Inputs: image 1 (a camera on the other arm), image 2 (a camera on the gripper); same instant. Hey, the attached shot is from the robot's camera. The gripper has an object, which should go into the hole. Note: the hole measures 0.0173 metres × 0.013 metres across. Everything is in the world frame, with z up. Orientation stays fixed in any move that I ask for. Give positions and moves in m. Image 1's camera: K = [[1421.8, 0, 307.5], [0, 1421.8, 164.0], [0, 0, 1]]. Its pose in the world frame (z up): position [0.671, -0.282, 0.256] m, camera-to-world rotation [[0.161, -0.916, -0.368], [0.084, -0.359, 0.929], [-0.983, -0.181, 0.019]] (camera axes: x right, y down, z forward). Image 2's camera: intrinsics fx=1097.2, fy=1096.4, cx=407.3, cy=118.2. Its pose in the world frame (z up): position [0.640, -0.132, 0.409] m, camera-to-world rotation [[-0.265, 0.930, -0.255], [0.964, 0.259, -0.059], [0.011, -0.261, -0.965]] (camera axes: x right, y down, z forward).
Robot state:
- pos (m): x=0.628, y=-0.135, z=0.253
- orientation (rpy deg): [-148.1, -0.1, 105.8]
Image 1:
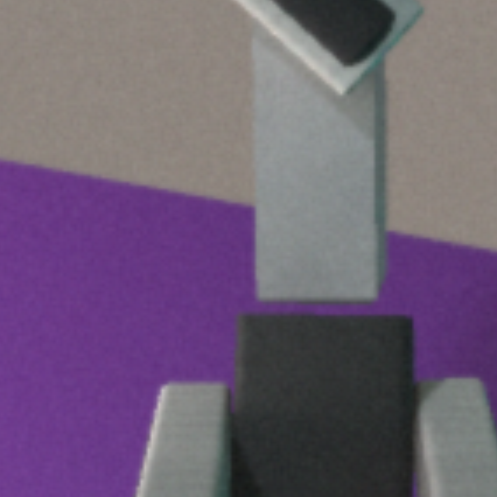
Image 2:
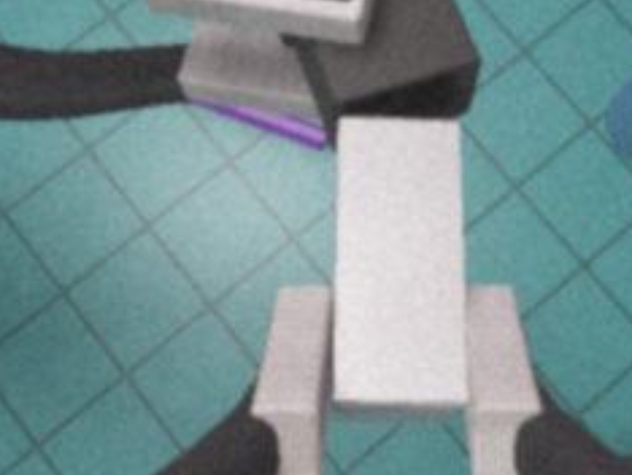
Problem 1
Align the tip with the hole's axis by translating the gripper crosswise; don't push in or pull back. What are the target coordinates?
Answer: x=0.626, y=-0.133, z=0.252
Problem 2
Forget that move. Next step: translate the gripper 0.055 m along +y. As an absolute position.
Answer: x=0.628, y=-0.080, z=0.253
